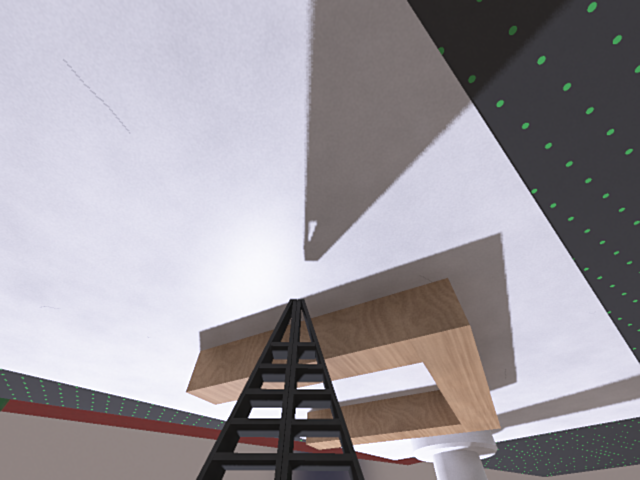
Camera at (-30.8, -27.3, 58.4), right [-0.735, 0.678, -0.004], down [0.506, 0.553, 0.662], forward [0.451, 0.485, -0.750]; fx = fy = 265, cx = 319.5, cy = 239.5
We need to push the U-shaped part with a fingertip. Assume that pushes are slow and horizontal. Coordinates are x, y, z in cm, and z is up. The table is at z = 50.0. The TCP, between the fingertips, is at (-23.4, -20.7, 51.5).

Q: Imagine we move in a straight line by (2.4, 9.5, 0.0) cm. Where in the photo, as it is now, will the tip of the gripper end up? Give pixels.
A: (375, 381)

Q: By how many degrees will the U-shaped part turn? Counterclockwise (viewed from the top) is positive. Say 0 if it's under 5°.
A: 0
